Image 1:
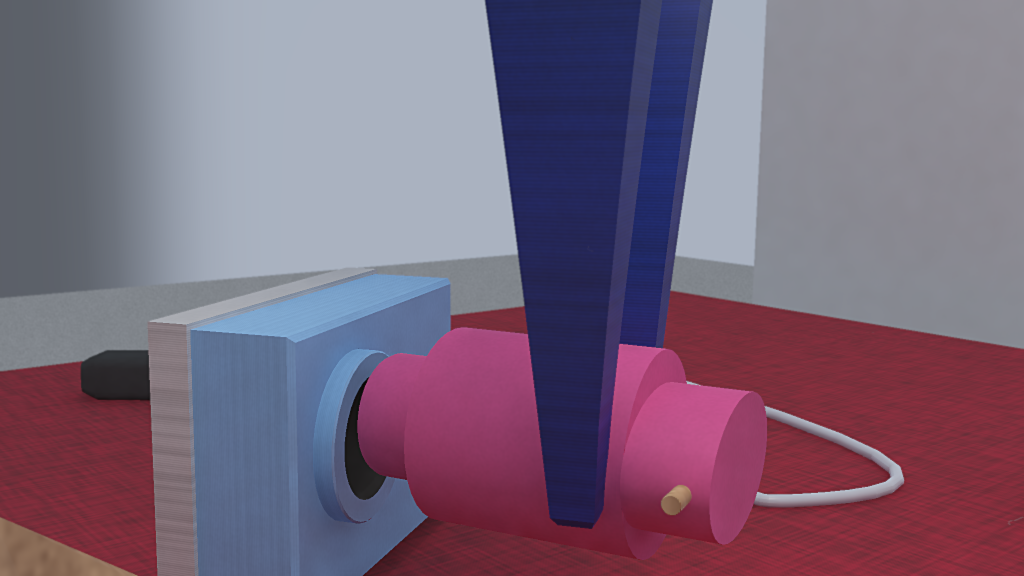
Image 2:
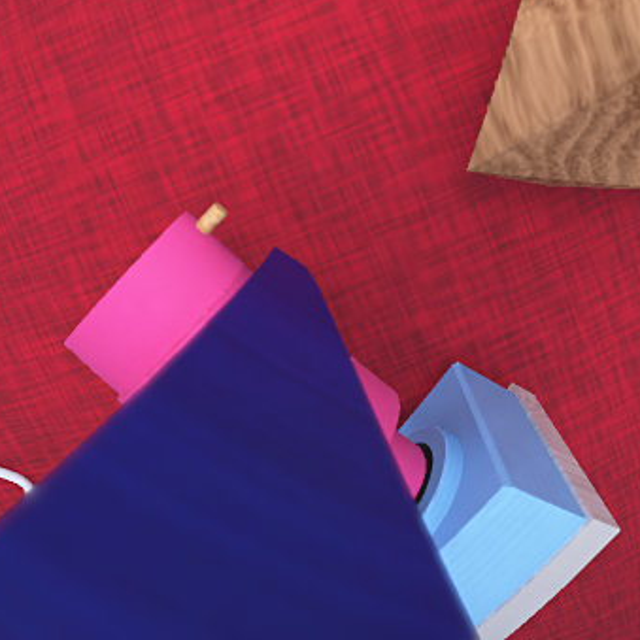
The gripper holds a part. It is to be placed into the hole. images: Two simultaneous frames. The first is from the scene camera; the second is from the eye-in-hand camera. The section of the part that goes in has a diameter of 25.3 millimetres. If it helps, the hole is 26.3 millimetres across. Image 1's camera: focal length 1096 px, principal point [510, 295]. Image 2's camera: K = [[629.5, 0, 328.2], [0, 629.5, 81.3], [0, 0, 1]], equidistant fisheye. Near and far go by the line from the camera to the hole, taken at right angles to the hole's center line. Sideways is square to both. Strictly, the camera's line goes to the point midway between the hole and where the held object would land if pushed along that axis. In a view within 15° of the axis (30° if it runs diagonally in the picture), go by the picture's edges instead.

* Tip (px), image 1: [390, 413]
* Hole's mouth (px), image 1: [372, 436]
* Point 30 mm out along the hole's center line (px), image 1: [509, 450]
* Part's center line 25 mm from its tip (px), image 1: [498, 429]
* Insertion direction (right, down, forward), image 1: [-0.95, -0.06, 0.30]
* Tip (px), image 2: [385, 492]
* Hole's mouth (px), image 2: [397, 490]
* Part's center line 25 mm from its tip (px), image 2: [299, 430]
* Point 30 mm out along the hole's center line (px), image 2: [286, 432]
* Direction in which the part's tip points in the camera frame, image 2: [0.73, 0.68, -0.01]
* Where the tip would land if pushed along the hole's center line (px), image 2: [403, 500]
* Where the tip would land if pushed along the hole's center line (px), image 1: [368, 411]

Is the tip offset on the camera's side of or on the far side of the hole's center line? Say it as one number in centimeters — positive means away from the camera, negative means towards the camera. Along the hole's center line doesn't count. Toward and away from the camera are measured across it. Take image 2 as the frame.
-0.58

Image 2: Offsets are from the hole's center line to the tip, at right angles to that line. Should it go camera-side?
No.

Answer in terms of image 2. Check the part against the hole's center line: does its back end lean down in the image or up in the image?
Up

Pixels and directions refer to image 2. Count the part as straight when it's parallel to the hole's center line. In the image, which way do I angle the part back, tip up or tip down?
Tip up
